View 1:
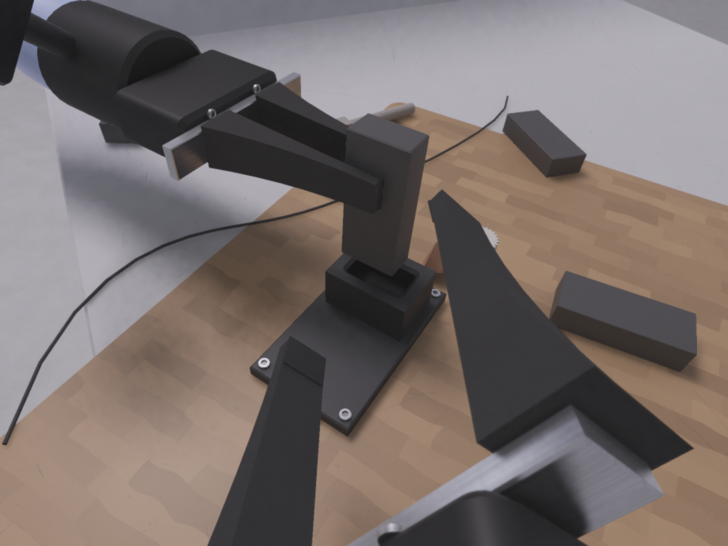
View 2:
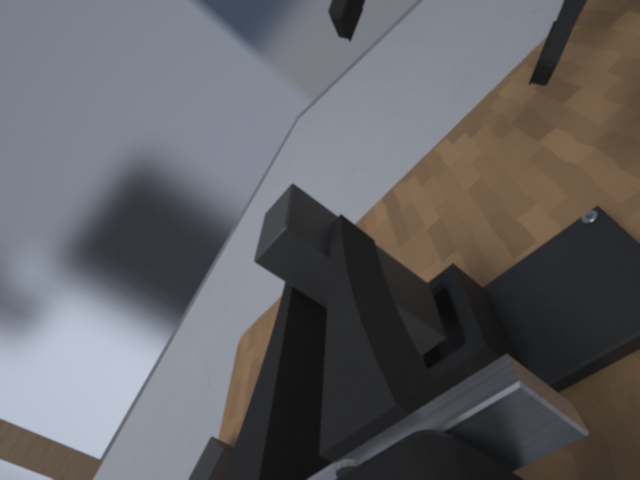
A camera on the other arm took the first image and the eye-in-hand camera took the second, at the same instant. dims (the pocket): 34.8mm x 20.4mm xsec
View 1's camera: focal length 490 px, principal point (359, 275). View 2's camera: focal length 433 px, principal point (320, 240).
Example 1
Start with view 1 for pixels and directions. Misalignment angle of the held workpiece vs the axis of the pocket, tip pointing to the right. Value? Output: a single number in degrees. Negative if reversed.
0
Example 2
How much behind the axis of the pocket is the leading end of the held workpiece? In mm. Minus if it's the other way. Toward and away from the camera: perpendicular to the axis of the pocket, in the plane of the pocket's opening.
2.4
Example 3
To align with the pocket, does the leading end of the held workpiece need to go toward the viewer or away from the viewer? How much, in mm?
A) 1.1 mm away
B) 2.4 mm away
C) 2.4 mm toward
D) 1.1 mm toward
C
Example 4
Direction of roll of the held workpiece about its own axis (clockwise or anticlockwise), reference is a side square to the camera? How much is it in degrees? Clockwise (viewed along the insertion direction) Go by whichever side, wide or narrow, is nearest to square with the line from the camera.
Clockwise, 27°
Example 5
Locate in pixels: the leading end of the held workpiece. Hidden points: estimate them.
(374, 255)
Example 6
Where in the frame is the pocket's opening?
(381, 271)
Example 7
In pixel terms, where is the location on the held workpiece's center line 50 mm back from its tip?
(383, 178)
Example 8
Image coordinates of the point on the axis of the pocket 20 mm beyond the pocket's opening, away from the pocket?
(384, 245)
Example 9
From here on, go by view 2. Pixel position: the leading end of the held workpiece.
(421, 321)
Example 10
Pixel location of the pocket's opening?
(433, 323)
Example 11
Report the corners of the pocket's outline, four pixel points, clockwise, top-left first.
(409, 309), (443, 283), (463, 341), (423, 368)
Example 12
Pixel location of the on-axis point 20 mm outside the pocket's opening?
(401, 299)
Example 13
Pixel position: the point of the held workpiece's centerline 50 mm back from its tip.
(328, 257)
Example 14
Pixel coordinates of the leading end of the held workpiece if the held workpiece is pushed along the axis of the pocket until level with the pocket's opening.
(436, 332)
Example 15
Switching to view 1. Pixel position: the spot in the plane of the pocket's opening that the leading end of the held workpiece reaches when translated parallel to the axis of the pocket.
(373, 267)
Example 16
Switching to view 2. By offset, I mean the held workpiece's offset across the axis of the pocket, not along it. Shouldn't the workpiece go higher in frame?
Yes
